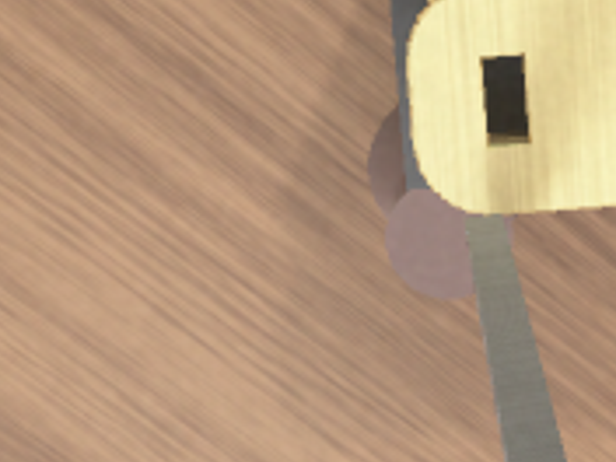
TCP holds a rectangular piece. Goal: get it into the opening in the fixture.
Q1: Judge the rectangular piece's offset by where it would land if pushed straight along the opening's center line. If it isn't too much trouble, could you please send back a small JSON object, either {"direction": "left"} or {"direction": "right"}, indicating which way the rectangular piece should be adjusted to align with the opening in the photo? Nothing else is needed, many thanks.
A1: {"direction": "right"}
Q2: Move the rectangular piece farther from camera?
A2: No
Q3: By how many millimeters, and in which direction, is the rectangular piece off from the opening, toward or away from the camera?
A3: 19 mm away from the camera
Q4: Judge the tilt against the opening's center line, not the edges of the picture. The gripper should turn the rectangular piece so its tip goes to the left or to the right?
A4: So the tip goes to the right.
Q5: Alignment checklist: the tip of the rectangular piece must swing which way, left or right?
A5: right
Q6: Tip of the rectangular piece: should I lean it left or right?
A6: Right.
